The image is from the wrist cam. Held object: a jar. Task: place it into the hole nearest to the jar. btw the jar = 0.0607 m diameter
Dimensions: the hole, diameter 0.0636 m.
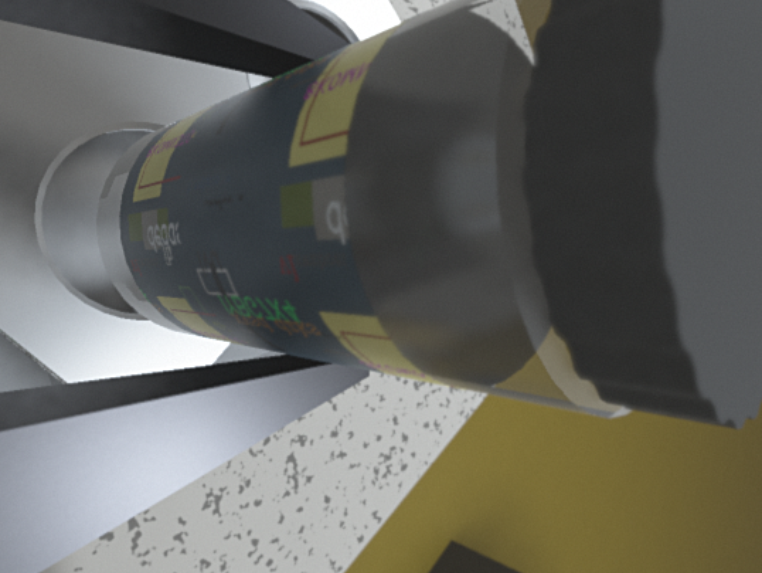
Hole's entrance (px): (152, 220)
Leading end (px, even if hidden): (208, 229)
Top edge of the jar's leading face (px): (183, 131)
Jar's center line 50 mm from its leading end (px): (312, 218)
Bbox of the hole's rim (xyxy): [43, 127, 239, 314]
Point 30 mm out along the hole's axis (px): (185, 211)
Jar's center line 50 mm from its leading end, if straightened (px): (300, 211)
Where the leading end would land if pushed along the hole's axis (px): (162, 238)

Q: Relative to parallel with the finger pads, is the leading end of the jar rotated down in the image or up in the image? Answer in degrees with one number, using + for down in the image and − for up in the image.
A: 1

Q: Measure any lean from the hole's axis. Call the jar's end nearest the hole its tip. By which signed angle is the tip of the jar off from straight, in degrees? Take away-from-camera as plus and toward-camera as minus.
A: -3°

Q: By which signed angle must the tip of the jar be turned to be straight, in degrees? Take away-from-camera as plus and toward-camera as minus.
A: +3°

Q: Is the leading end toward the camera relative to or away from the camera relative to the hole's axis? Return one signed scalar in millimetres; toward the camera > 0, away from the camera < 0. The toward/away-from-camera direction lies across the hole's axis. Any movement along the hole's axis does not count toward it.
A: -1.5

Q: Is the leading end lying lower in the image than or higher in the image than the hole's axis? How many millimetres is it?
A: Lower, 6.5 mm
